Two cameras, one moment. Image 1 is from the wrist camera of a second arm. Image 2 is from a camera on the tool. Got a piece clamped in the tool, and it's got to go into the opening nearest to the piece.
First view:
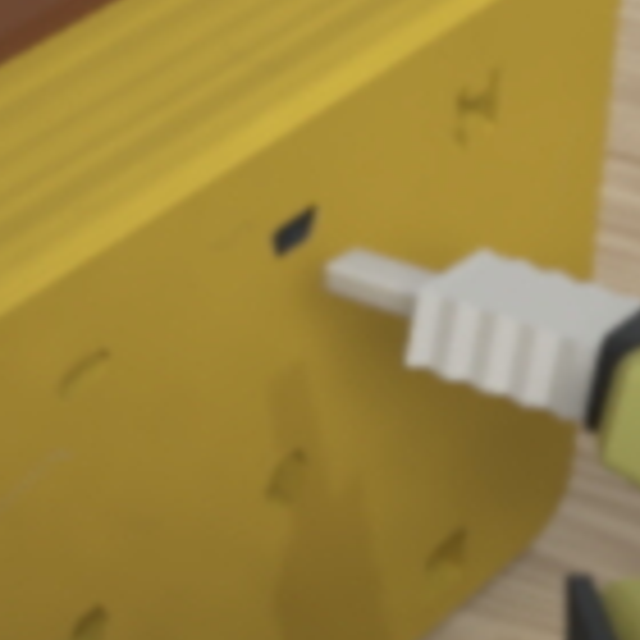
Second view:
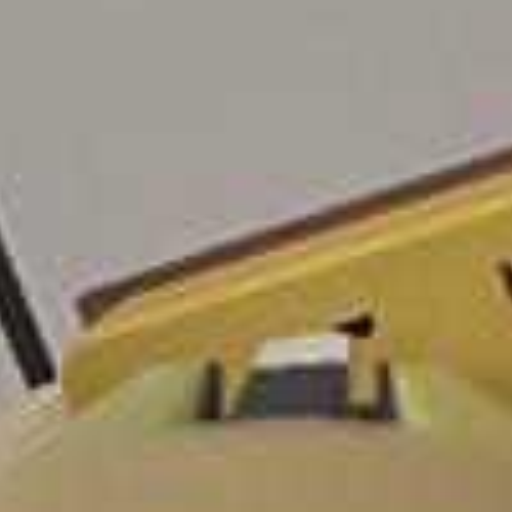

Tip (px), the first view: (339, 270)
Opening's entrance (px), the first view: (294, 233)
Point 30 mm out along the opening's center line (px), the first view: (616, 379)
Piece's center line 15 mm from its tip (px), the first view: (518, 329)
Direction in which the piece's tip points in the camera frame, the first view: [-0.86, -0.30, 0.41]
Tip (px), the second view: (315, 342)
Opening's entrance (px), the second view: (357, 329)
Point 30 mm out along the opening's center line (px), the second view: (307, 407)
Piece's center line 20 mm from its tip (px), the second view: (302, 387)
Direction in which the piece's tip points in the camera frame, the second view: [0.09, -0.20, 0.98]
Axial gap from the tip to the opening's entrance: 7.4 mm
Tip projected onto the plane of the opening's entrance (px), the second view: (327, 325)
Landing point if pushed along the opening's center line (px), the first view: (263, 235)

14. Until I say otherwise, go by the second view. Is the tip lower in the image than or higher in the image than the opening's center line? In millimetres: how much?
0.2 mm higher

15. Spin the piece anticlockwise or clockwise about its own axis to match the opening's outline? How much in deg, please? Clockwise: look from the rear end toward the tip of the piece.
Hard to tell from this view: probably between 6.0 degrees clockwise and 23.0 degrees anticlockwise. I'd look again from closer, or from another side.

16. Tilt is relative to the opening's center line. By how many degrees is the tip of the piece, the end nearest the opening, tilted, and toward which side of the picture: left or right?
8.5° to the left

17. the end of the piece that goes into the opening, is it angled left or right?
left

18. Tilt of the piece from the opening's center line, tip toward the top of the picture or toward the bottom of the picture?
Down

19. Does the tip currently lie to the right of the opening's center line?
No

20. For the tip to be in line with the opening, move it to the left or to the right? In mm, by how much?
4.3 mm right
